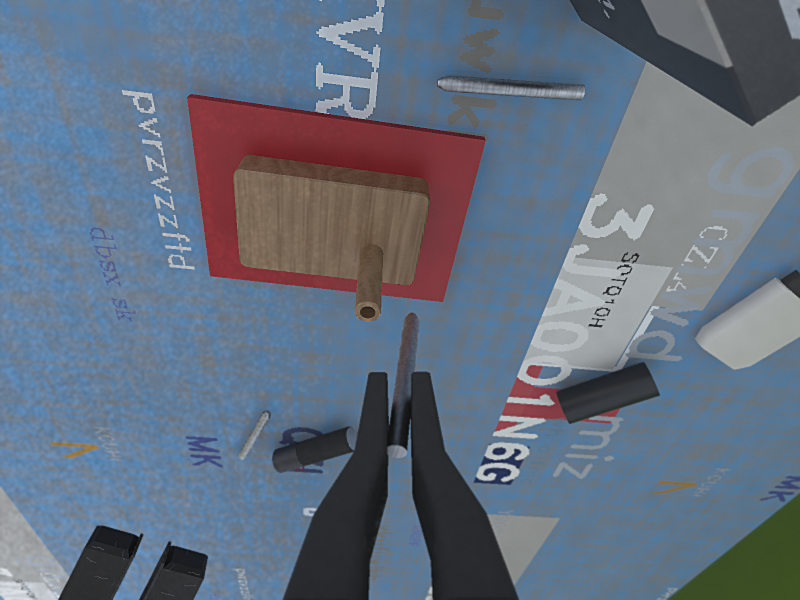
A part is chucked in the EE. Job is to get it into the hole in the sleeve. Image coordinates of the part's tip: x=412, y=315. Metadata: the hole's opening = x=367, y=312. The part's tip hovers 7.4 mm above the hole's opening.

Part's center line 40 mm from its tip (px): x=399, y=422
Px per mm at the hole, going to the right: 3.1
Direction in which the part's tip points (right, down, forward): [0.10, -0.62, 0.78]
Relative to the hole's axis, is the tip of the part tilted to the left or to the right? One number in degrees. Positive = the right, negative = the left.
6
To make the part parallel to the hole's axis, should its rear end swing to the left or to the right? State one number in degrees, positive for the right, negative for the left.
6
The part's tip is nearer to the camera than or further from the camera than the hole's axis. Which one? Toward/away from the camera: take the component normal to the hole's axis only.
Nearer
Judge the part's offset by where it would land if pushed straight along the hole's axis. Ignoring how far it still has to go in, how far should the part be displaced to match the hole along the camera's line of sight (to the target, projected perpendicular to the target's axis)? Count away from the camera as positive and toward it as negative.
+5 mm
